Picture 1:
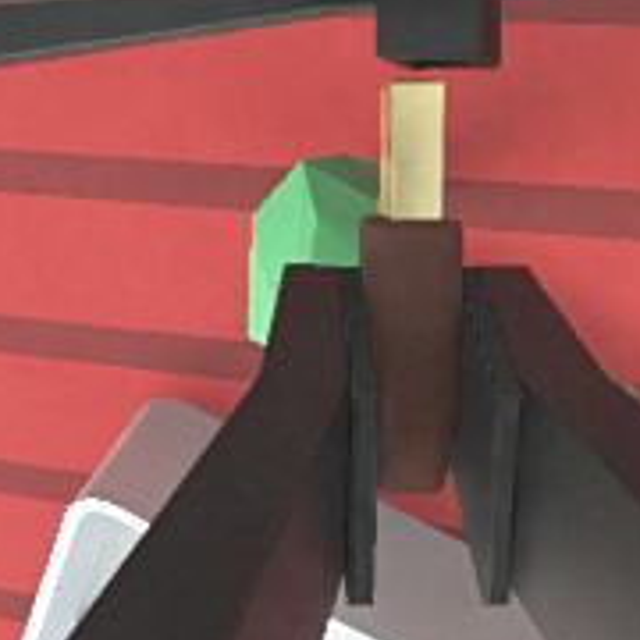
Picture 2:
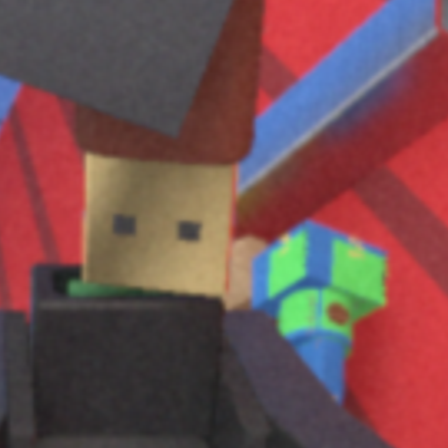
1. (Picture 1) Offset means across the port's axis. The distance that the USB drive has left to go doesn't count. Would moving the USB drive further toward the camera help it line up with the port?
Yes
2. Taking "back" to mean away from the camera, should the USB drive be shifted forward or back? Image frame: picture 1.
forward
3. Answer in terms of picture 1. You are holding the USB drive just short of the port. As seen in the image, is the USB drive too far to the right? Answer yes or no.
No
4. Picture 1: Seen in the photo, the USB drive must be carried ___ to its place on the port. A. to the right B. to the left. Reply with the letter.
A
